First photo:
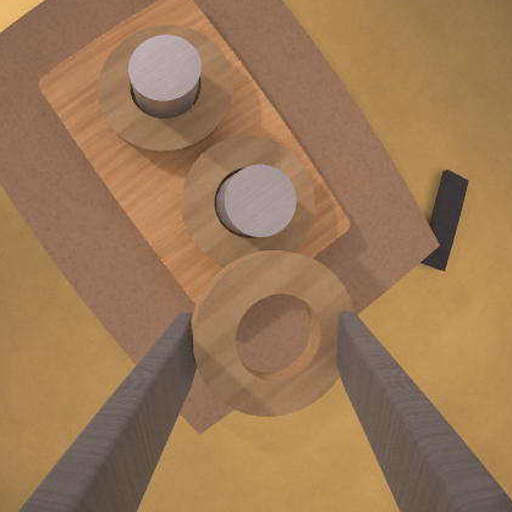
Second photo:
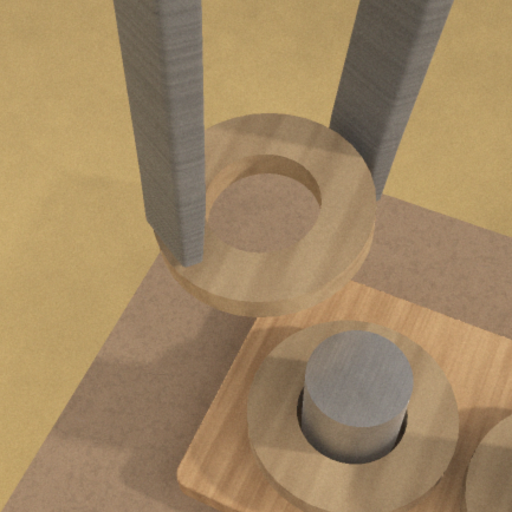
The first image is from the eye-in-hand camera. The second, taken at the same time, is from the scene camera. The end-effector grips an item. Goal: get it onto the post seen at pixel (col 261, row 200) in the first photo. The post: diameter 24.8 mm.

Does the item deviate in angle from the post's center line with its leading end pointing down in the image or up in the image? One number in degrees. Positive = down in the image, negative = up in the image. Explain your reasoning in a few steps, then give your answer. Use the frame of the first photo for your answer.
Leading end at (271, 332)
10 mm back along its center line: (281, 340)
If it were straight, that would be at (278, 341)
The difference has a component of 0.6 px up in the image
At about 3.17 px/mm, that's 0.6 / 3.17 = 0.2 mm
Its back end leans asin(0.2 / 10) = 1° that way, so its leading end points down in the image
So: 1

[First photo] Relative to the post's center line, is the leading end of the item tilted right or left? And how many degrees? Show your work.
Leading end at (271, 332)
10 mm back along its center line: (281, 340)
If it were straight, that would be at (278, 341)
The difference has a component of 2.6 px right
At about 3.23 px/mm, that's 2.6 / 3.23 = 0.8 mm
Its back end leans asin(0.8 / 10) = 5° that way, so its leading end points left
So: Left, 5 deg

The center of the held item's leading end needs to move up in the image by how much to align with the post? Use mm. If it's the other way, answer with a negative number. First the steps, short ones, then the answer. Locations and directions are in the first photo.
Leading end at (271, 332), post at (261, 200)
Gap along the axis ≈ 12.0 mm
Pushed straight on, it lands at (263, 322)
Its miss has a component of 123.1 px down in the image
Scale that way ≈ 2.91 px/mm
Offset = 123.1 / 2.91 = 42.3 mm
So: 42.3

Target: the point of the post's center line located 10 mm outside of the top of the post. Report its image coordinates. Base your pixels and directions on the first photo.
(267, 199)

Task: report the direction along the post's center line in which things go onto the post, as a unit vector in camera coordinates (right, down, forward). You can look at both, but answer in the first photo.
[-0.21, -0.14, 0.97]

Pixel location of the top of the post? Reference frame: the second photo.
(359, 377)

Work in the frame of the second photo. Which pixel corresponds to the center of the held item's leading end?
(264, 220)

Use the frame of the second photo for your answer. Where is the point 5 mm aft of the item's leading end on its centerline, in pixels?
(263, 209)

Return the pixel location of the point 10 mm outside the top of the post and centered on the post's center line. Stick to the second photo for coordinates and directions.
(363, 357)

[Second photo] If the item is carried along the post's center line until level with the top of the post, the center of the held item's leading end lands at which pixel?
(264, 247)

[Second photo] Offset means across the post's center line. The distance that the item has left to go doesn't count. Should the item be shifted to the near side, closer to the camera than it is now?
Yes

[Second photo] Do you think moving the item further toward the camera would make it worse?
No
